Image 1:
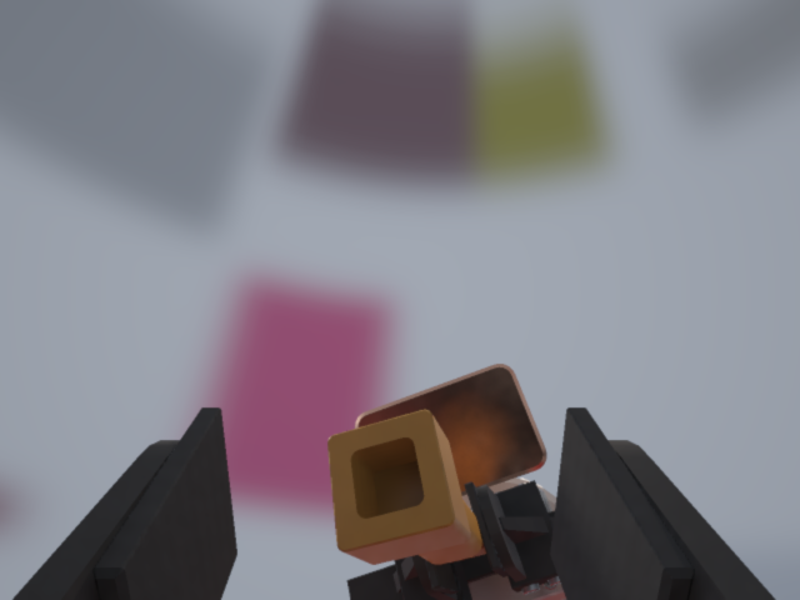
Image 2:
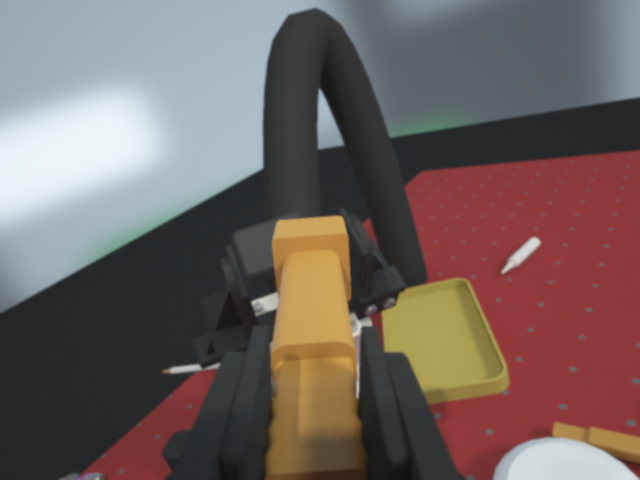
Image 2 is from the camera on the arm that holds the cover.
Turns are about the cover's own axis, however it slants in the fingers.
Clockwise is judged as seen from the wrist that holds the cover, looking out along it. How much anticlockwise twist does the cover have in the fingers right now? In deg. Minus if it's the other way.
4
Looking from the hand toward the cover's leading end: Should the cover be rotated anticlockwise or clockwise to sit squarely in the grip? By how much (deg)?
4° clockwise
